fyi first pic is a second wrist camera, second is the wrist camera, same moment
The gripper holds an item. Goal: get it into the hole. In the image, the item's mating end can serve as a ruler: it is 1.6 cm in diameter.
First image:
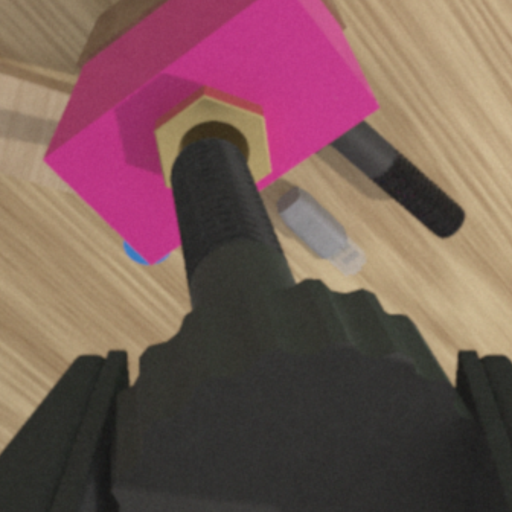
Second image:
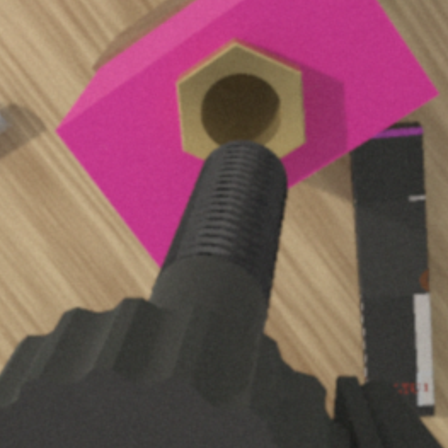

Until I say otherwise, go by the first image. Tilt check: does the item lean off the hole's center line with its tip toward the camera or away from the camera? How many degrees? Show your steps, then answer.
Tip at (209,173)
50 mm back along its center line: (250,318)
If it were straight, that would be at (207,346)
The difference has a component of 23.6 px toward the camera
At about 5.71 px/mm, that's 23.6 / 5.71 = 4.1 mm
Its tail end leans asin(4.1 / 50) = 5° that way, so its tip points away from the camera
Answer: away, 5°

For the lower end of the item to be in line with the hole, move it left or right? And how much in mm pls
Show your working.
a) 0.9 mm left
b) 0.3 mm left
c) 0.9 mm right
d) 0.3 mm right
Tip at (209,173), hole at (213,153)
Gap along the axis ≈ 21.1 mm
Pushed straight in, it lands at (209,127)
Its miss has a component of 4.2 px left
Scale that way ≈ 4.45 px/mm
Offset = 4.2 / 4.45 = 0.9 mm
Answer: c

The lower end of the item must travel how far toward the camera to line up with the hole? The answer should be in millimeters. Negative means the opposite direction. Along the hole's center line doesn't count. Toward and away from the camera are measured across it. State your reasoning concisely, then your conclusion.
The first image: tip at (209,173), hole at (213,153)
The second image: tip at (244,179), hole at (241,113)
Let g be the gap along the axis, d the offset away from the first image's camera, and s the offset to the right in the first image
s ≈ -1.0 mm
In the first image it looks 4.0 mm out along the axis: 0.46 g + 0.89 d + 0.01 s = 4.0
In the second image it looks 11.8 mm out along the axis: 0.26 g - 0.96 d - 0.1 s = 11.8
Solving: g = 21.2 mm, d = -6.4 mm
Answer: -6.4

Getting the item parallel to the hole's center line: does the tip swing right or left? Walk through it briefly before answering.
Tip at (209,173)
50 mm back along its center line: (250,318)
If it were straight, that would be at (207,346)
The difference has a component of 42.7 px right
At about 7.22 px/mm, that's 42.7 / 7.22 = 5.9 mm
Its tail end leans asin(5.9 / 50) = 7° that way, so its tip points left
Answer: right

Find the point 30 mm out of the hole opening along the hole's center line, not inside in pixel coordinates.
(213,224)

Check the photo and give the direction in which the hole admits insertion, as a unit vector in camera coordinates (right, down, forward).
[-0.09, -0.41, 0.91]

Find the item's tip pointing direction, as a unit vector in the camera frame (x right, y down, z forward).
[-0.21, -0.33, 0.92]

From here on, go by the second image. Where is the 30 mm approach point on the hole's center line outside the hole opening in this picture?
(242,160)

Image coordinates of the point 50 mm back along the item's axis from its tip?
(198,342)

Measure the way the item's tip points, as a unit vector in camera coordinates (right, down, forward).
[0.21, -0.33, 0.92]

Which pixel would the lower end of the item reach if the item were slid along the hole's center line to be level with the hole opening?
(243,144)
